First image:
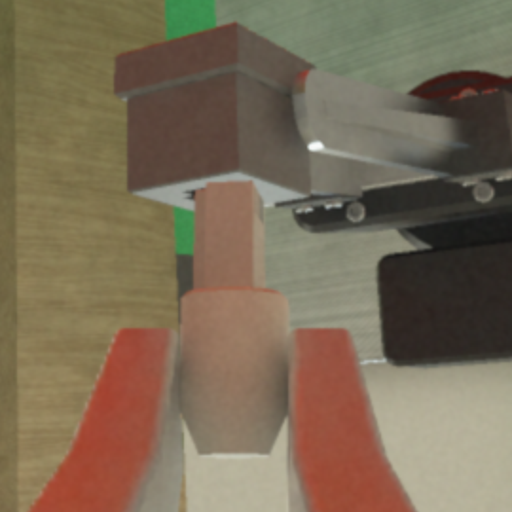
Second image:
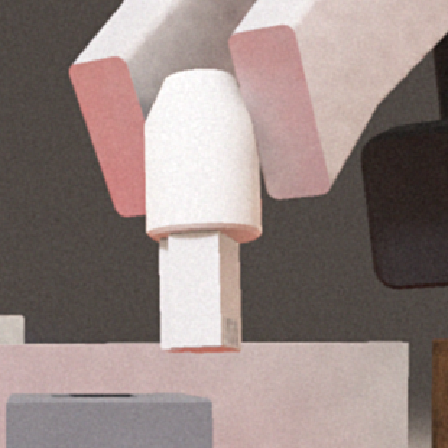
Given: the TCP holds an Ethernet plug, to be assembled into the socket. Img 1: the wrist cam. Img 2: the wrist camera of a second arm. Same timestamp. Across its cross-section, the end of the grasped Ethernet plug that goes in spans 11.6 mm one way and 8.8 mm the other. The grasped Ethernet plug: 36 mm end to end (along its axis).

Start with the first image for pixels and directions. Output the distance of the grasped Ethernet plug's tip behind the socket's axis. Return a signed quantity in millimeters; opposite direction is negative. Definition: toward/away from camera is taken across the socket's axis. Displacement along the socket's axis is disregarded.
-24.0
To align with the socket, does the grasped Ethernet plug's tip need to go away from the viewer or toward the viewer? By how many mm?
24.0 mm away
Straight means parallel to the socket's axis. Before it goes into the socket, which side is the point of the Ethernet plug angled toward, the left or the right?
It's angled toward the right.
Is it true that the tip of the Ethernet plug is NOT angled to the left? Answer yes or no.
yes
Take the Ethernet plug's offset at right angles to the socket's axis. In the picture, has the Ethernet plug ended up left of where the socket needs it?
No
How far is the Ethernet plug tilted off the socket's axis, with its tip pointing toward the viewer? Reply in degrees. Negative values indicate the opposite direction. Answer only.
-2
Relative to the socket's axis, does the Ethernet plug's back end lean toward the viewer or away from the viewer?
Toward
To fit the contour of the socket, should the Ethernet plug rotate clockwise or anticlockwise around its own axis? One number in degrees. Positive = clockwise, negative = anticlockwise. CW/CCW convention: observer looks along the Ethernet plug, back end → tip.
-24
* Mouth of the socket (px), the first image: [221, 195]
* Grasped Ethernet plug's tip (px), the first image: [236, 192]
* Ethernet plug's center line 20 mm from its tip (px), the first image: [235, 333]
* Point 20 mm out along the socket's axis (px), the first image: [224, 317]
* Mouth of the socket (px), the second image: [102, 395]
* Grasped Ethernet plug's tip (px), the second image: [207, 350]
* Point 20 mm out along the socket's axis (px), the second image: [101, 220]
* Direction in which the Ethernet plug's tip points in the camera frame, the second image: [0.01, 1.00, -0.08]
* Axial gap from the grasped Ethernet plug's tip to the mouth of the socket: 5.3 mm
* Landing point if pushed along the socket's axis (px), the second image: [207, 390]
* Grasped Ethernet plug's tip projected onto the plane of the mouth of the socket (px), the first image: [235, 156]
